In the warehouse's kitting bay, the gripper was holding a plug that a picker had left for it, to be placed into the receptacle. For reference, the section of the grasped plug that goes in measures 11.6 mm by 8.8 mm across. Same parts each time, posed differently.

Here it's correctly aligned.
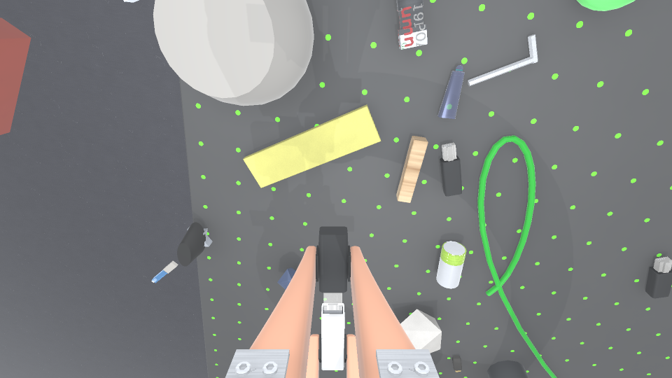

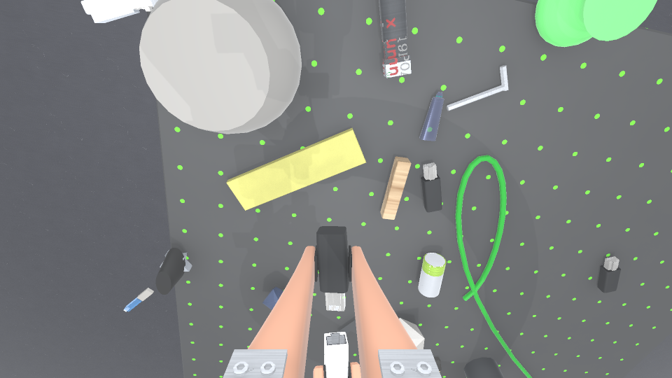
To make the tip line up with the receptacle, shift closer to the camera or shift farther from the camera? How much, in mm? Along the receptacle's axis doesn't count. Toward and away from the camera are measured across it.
closer, 1.5 mm
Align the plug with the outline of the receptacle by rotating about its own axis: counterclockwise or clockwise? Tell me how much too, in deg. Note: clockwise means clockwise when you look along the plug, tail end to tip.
counterclockwise, 16°
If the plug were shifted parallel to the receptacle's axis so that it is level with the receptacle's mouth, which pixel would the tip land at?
(335, 338)

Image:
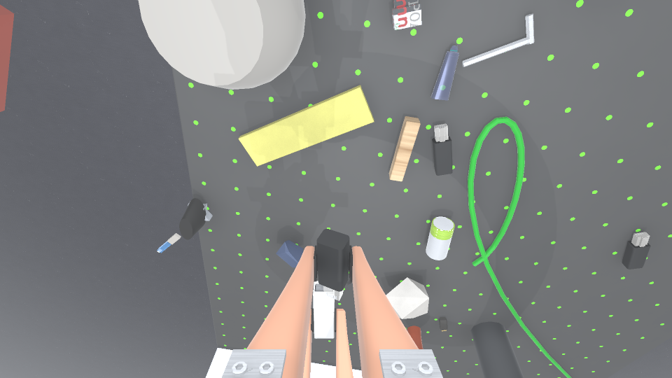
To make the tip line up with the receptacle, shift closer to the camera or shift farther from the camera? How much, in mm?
farther, 8.2 mm
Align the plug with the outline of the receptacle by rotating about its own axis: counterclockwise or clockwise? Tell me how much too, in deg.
counterclockwise, 25°
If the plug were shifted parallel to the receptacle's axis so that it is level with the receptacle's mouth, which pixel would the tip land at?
(333, 295)

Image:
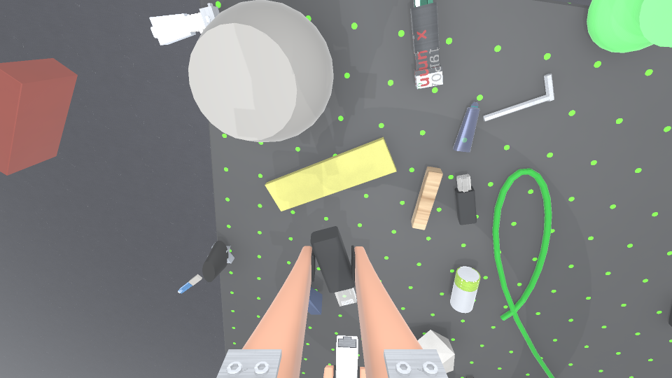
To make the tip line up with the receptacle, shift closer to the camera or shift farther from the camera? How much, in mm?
closer, 0.1 mm
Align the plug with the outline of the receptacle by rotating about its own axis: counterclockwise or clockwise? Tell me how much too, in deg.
clockwise, 3°
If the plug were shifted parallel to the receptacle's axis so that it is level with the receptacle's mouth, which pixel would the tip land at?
(347, 343)

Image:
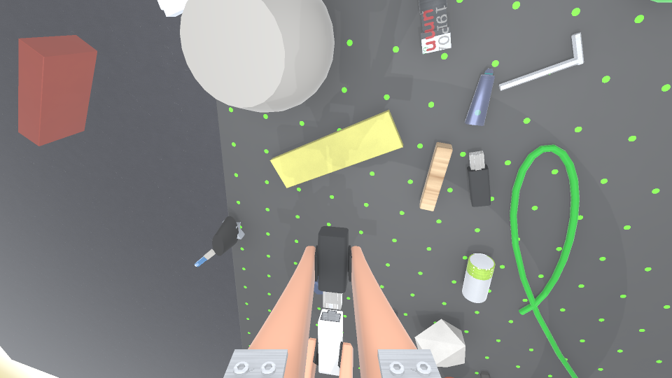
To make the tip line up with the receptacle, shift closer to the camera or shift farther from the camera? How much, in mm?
farther, 0.9 mm
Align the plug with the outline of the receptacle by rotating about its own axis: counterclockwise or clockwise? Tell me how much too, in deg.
0°
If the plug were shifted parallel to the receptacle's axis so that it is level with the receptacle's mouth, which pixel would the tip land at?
(332, 317)

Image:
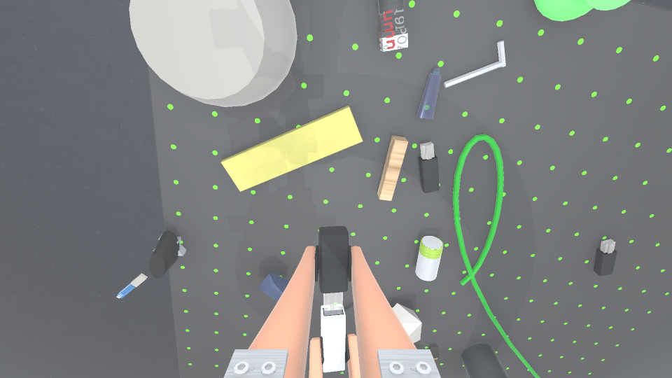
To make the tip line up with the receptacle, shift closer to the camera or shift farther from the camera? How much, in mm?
closer, 0.1 mm
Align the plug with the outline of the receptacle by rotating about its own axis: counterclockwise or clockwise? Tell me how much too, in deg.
0°
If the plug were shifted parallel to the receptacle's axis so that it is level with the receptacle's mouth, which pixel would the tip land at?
(333, 311)

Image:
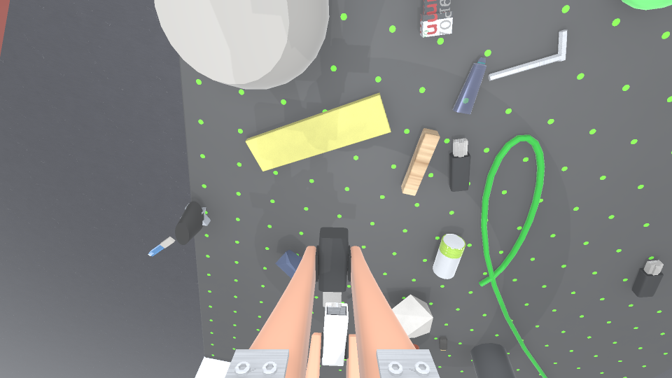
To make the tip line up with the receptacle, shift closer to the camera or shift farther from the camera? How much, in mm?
closer, 3.4 mm
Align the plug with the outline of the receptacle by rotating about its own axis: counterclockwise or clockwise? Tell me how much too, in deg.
counterclockwise, 1°
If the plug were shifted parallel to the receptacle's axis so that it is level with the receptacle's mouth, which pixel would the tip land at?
(331, 306)
